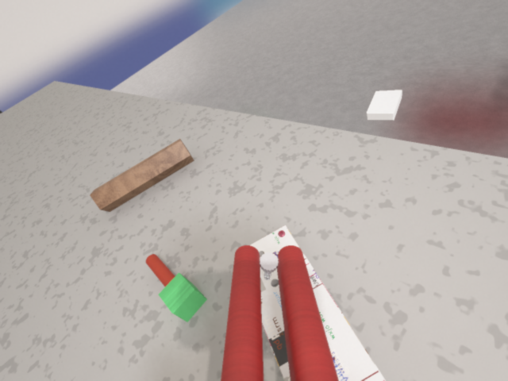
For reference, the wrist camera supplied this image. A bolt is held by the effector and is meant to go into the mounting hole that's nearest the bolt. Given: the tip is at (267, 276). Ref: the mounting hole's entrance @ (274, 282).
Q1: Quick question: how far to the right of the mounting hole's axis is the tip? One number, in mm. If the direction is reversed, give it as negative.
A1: -1.2
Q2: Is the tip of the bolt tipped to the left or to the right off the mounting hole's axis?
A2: left
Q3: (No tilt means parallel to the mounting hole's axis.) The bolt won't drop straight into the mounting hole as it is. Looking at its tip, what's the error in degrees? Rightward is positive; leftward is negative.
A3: -19.7°
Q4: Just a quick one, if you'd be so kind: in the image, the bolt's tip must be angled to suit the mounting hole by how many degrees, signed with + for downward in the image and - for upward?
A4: +6.0°
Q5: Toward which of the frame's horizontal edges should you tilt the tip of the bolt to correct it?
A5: Toward the bottom edge
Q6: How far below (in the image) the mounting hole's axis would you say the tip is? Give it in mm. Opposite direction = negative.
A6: 1.1
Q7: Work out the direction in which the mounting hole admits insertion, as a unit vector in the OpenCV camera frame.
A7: [0.34, 0.65, 0.68]
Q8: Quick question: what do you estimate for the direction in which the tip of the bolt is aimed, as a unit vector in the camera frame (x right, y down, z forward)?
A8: [0.00, 0.61, 0.79]
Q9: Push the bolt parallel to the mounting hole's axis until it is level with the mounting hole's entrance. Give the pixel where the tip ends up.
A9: (273, 284)
